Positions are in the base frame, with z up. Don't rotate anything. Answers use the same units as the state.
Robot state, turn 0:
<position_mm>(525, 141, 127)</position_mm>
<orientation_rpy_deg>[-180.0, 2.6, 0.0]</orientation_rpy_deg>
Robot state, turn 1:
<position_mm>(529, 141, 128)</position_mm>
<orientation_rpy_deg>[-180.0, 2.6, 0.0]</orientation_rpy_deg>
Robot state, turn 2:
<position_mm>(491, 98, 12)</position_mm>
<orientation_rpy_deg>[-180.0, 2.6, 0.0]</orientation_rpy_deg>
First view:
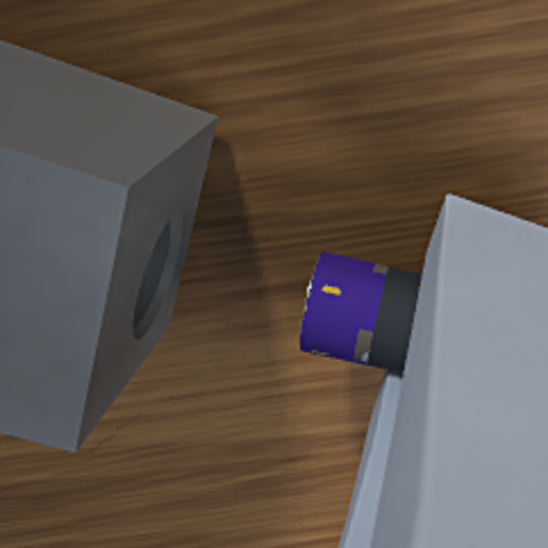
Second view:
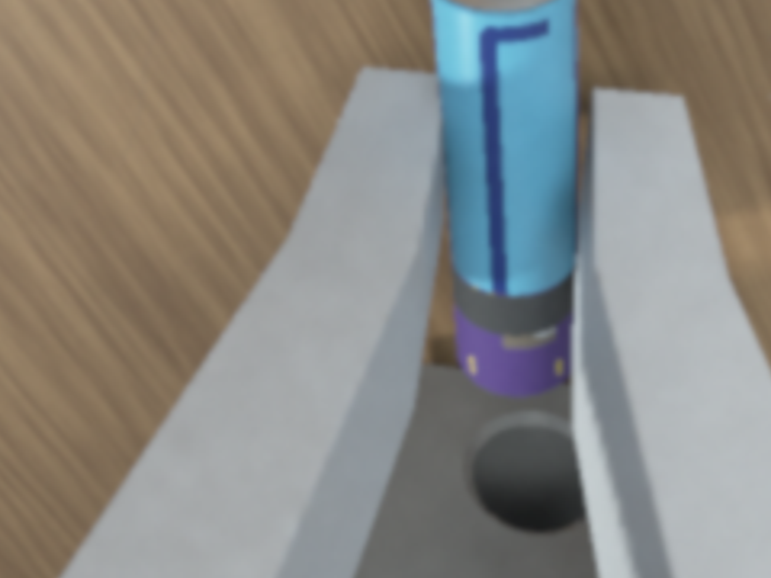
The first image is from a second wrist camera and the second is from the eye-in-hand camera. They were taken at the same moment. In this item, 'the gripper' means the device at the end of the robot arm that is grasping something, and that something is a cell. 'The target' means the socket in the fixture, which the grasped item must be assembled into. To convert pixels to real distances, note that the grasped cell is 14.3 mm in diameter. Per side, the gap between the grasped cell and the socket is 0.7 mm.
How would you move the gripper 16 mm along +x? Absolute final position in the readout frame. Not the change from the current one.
(507, 98, 12)
